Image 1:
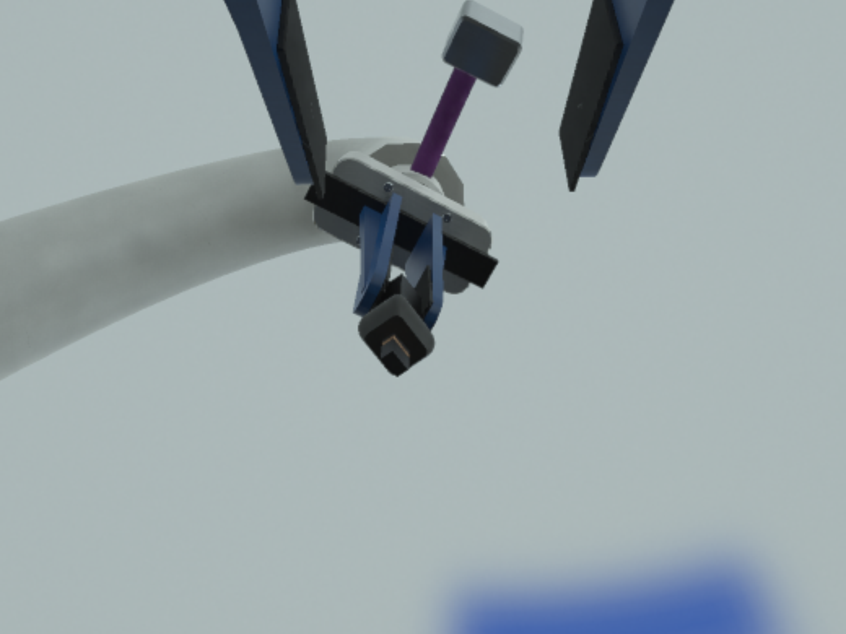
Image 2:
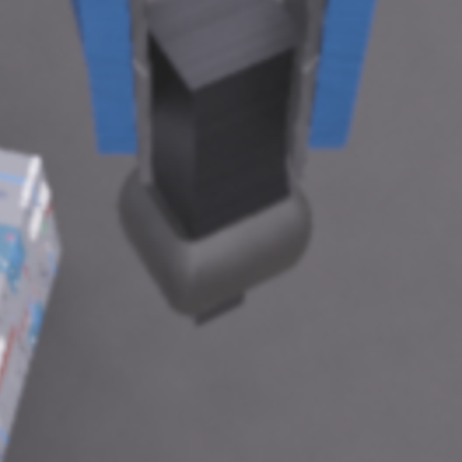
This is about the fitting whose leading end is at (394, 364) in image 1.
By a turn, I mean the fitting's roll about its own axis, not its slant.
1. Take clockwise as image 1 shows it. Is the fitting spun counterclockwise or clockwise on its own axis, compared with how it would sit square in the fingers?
Clockwise
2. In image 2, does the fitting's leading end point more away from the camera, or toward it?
Away
